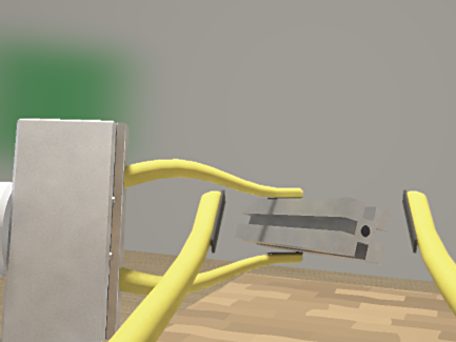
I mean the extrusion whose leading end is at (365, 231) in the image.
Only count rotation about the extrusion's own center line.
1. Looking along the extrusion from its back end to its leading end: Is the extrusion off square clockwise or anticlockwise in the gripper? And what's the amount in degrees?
Anticlockwise, 16 degrees
